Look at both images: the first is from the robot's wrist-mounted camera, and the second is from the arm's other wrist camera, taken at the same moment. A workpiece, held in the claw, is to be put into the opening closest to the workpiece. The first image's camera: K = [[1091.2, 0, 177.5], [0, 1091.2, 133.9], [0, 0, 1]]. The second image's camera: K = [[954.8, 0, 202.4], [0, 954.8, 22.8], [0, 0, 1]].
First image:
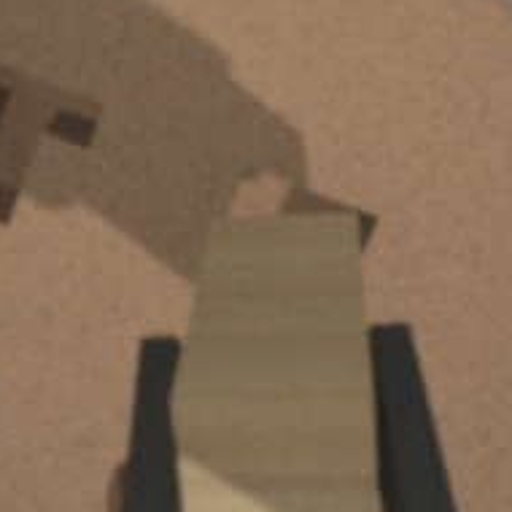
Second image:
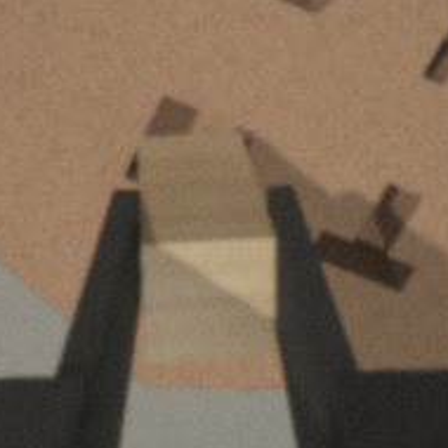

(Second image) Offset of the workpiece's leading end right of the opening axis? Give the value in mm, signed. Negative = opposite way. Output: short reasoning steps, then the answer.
Tip at (190, 182), opening at (188, 155)
Gap along the axis ≈ 10.2 mm
Pushed straight in, it lands at (190, 156)
Its miss has a component of 1.6 px right
Scale that way ≈ 5.2 px/mm
Offset = 1.6 / 5.2 = 0.3 mm
Answer: +0.3
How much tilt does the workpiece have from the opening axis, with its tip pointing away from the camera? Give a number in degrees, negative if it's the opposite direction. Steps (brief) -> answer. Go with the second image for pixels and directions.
Tip at (190, 182)
30 mm back along its center line: (203, 261)
If it were straight, that would be at (189, 280)
The difference has a component of 18.2 px toward the camera
At about 5.59 px/mm, that's 18.2 / 5.59 = 3.3 mm
Its rear end leans asin(3.3 / 30) = 6° that way, so its tip points away from the camera
Answer: +6
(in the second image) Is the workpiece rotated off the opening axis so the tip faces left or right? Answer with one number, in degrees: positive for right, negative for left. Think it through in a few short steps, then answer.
Tip at (190, 182)
30 mm back along its center line: (203, 261)
If it were straight, that would be at (189, 280)
The difference has a component of 13.7 px right
At about 6.57 px/mm, that's 13.7 / 6.57 = 2.1 mm
Its rear end leans asin(2.1 / 30) = 4° that way, so its tip points left
Answer: -4
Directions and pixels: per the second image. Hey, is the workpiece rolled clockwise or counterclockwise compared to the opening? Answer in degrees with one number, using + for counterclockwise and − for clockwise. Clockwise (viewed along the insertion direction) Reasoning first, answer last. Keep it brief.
Across its tip, its midline runs from (139, 185) to (240, 180)
Matched to the opening, that would run from (143, 164) to (236, 200)
So it's rolled about 26° counterclockwise
Answer: +26
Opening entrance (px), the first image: (287, 254)
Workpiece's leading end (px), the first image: (288, 280)
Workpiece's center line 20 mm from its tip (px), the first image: (283, 362)
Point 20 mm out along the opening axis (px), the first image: (294, 310)
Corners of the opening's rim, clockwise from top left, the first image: (247, 166), (380, 217), (325, 339), (197, 290)
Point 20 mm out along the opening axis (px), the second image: (188, 210)
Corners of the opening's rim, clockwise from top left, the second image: (163, 94), (256, 133), (213, 213), (122, 177)
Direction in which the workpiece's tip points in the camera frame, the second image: [-0.08, -0.24, 0.97]
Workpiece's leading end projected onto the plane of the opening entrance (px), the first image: (285, 253)
